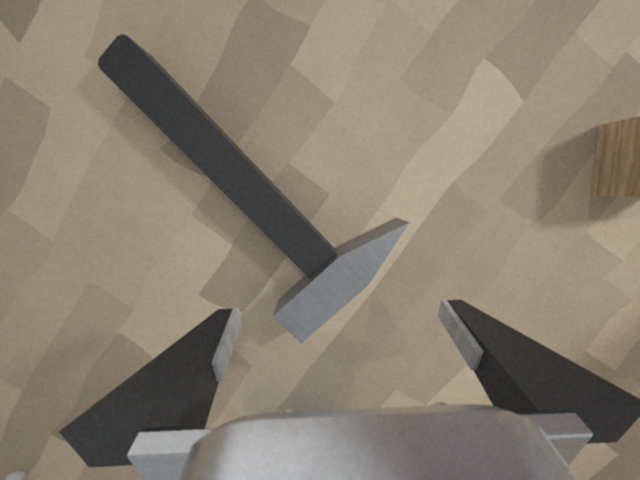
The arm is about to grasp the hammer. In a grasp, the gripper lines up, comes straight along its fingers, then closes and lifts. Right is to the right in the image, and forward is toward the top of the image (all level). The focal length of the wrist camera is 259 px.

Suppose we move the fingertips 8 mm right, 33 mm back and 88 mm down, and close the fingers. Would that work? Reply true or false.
false

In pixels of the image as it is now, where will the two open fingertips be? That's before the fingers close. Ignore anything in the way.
(283, 300) and (394, 296)

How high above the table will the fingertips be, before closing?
8 mm
